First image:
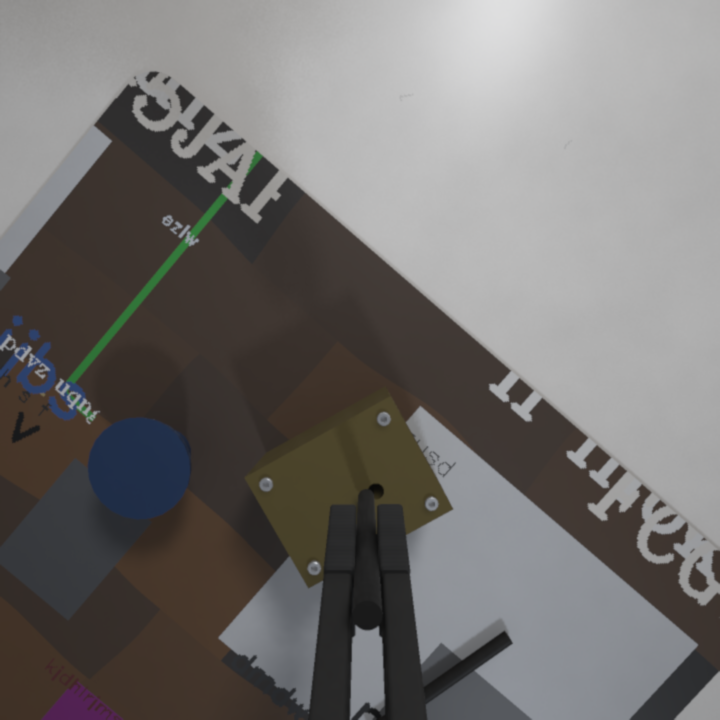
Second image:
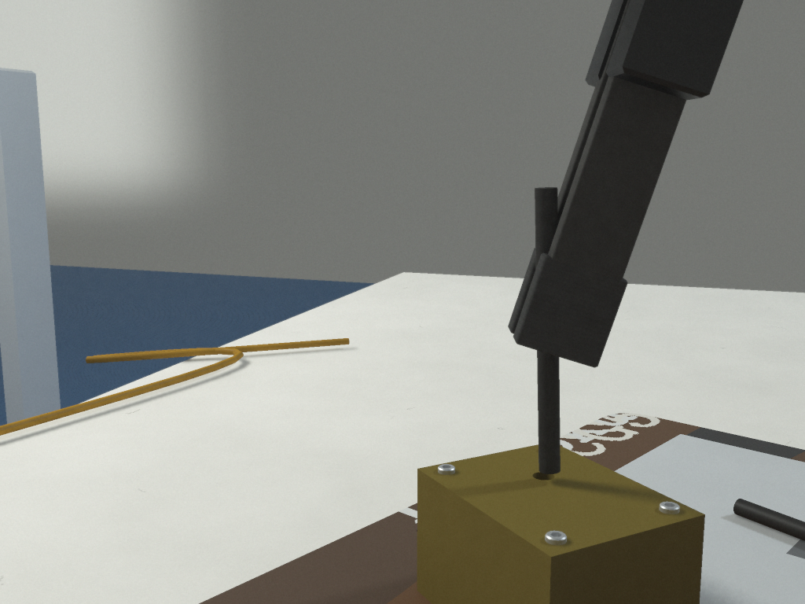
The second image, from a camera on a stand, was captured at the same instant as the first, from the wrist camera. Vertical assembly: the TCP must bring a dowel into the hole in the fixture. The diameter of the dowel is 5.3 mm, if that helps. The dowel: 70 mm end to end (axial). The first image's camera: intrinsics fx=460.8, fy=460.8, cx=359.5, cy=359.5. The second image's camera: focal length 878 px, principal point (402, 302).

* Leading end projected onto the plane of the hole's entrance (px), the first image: (366, 494)
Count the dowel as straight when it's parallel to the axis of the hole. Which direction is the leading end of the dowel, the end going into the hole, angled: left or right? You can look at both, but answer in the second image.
right
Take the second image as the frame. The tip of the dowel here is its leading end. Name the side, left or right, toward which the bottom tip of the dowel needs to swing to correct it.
left
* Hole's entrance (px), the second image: (543, 476)
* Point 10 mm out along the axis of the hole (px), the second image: (544, 438)
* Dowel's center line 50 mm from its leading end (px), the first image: (366, 565)
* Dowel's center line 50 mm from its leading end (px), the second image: (547, 271)
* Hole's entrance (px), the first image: (375, 491)
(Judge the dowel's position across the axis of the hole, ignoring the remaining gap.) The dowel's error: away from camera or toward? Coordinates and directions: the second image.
Toward the camera.
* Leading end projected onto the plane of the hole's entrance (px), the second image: (549, 481)
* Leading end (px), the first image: (366, 497)
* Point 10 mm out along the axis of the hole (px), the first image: (376, 501)
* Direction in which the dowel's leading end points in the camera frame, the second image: [0.04, 0.98, 0.18]
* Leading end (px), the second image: (549, 470)
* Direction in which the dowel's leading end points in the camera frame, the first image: [0.01, 0.00, 1.00]
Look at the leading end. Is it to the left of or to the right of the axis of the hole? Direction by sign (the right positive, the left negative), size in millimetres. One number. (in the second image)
1.5
